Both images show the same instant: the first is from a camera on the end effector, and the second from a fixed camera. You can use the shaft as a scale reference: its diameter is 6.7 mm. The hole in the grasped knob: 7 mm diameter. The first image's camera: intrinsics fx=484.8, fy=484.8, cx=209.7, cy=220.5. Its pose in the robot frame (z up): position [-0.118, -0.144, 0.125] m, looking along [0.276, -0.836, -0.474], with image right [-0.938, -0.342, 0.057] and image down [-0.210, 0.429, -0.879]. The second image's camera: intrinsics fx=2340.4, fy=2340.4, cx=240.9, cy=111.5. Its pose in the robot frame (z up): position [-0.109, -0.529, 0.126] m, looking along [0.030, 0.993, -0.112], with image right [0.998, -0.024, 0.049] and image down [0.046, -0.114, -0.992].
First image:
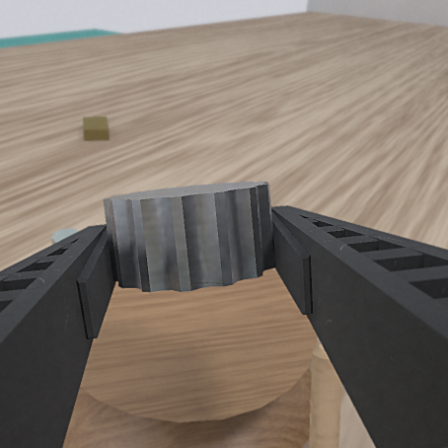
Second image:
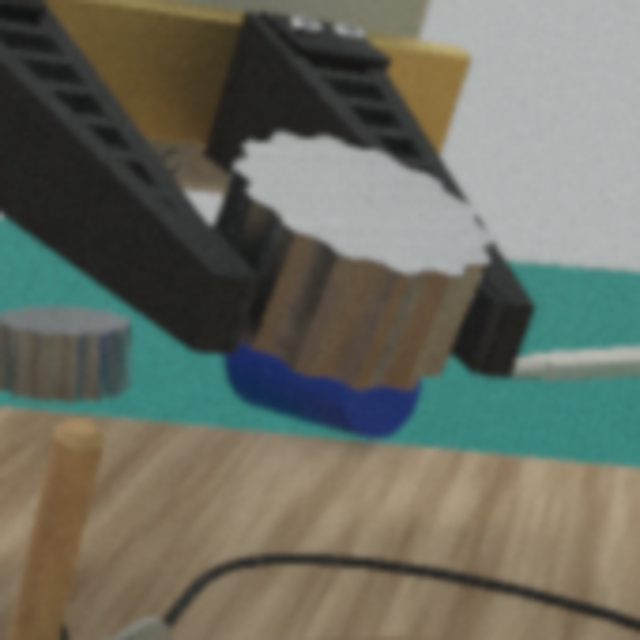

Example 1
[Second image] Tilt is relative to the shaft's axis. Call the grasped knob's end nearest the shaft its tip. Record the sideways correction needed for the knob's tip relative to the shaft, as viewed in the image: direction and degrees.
Right, 6°

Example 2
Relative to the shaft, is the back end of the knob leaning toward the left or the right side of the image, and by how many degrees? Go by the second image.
Toward the right side, 6 degrees

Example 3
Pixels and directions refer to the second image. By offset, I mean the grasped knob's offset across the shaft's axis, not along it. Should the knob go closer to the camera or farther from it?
Closer

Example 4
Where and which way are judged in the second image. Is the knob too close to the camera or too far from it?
Too far
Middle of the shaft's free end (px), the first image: (327, 347)
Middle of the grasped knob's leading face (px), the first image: (195, 269)
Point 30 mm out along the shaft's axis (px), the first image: (333, 214)
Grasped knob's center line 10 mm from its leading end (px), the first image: (190, 223)
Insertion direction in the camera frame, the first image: [0.00, 0.99, 0.16]
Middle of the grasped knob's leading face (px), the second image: (321, 314)
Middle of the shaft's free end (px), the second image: (81, 426)
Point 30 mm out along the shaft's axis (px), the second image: (127, 223)
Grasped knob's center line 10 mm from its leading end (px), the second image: (346, 249)
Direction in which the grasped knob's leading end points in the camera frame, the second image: [-0.31, 0.87, 0.38]
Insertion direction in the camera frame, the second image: [-0.22, 0.90, 0.39]
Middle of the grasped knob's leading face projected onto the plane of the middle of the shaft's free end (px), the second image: (290, 429)
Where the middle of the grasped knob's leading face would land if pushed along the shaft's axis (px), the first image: (195, 347)
